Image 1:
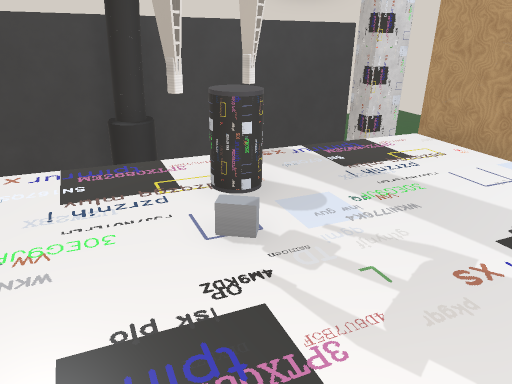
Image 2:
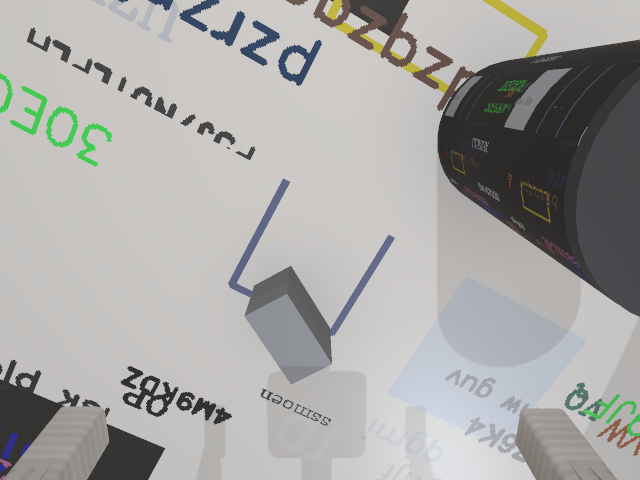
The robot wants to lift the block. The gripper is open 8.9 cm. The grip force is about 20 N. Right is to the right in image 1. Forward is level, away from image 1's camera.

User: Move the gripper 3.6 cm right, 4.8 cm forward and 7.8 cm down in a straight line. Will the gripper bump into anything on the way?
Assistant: No
